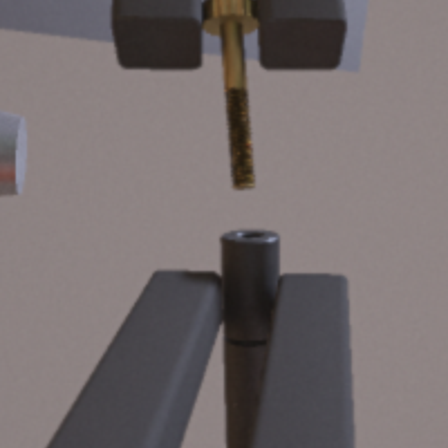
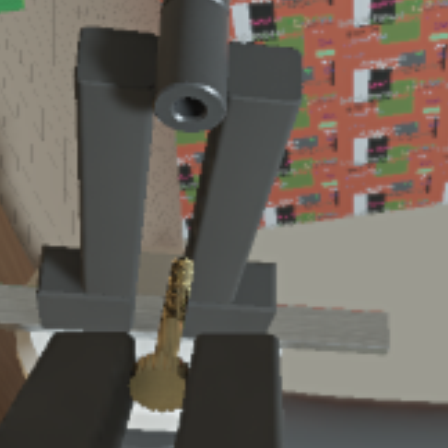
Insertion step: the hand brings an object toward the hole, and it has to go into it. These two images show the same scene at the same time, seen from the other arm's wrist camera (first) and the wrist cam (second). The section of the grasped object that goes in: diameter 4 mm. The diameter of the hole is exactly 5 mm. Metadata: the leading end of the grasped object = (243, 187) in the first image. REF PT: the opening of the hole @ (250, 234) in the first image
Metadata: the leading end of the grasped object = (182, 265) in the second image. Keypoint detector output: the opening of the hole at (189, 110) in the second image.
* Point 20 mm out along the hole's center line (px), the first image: (248, 132)
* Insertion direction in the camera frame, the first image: [0.00, 0.98, 0.22]
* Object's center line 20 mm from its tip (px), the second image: (168, 343)
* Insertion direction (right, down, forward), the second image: [0.02, -0.86, 0.51]
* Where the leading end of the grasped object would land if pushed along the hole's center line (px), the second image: (186, 205)
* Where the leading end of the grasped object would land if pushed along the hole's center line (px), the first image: (245, 267)
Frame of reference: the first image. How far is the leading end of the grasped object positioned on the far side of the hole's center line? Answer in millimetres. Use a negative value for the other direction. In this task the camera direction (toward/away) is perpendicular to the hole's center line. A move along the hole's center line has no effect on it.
-25.9
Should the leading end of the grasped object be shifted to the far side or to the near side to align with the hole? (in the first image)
Far side
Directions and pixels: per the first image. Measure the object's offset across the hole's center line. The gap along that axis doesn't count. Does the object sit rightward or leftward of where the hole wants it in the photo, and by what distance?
Leftward, 0.9 mm
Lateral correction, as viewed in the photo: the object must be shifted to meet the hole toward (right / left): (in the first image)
Right
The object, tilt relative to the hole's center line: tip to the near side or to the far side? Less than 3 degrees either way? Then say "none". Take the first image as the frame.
Near side
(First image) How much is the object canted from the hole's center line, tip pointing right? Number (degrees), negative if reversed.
+3
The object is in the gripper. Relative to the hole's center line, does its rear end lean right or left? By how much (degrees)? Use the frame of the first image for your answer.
3 degrees left
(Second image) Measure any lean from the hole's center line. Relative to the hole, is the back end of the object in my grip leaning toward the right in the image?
No
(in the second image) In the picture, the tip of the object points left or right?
right
